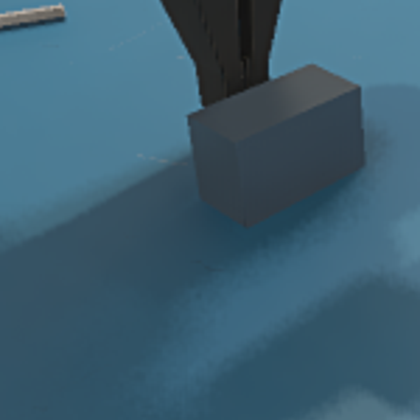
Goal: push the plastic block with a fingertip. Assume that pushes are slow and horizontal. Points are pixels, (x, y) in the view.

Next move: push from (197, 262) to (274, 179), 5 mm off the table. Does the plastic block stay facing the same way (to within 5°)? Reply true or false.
true
